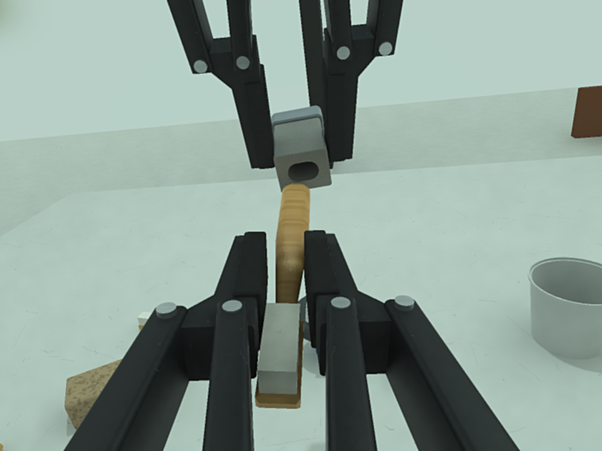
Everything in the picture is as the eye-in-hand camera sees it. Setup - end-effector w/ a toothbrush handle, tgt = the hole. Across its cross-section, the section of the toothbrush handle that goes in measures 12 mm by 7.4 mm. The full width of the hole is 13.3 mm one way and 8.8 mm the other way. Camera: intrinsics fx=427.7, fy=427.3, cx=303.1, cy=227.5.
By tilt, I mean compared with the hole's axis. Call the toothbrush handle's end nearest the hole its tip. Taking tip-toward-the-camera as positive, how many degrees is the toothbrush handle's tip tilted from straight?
2 degrees
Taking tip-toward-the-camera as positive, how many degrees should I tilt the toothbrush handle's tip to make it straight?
-2 degrees
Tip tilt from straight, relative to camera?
2° toward the camera.
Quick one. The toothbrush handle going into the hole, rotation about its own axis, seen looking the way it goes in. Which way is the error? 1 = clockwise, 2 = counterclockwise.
1
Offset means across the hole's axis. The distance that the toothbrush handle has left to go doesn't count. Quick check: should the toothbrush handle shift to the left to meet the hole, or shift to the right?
It should shift to the right.
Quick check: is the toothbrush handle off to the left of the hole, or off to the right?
It's off to the left.
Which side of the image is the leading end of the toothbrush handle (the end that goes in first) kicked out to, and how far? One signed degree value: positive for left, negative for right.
-5°
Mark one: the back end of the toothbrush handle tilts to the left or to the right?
left
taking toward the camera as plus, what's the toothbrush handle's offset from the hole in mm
-5.9 mm
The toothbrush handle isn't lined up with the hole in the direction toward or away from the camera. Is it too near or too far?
Too far
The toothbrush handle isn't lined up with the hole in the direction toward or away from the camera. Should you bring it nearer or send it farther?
Nearer
